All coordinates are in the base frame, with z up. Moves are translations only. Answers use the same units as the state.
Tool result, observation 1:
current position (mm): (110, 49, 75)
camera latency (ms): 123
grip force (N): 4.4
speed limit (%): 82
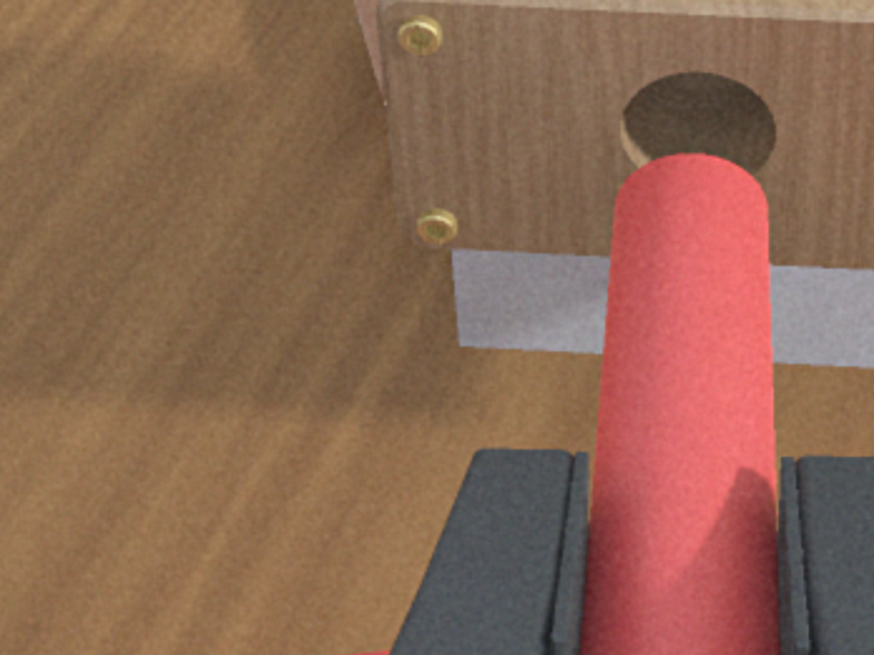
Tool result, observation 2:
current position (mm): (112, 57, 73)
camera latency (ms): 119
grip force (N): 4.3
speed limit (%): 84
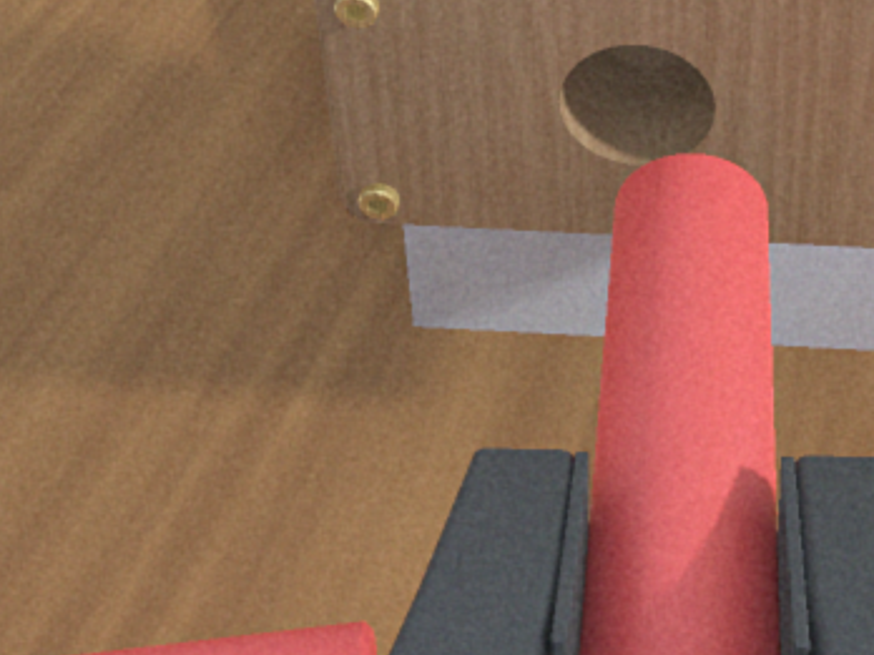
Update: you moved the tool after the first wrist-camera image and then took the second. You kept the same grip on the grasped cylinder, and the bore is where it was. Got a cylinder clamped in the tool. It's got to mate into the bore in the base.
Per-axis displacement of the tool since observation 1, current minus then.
(2, 8, -2)
